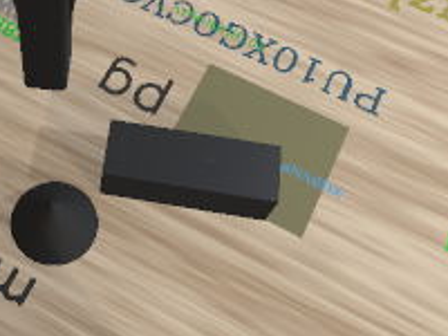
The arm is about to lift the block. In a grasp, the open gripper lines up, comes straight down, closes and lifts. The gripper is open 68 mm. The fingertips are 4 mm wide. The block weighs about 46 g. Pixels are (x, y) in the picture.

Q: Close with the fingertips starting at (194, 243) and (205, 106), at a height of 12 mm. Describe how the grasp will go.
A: It's held firmly, and lifts cleanly.
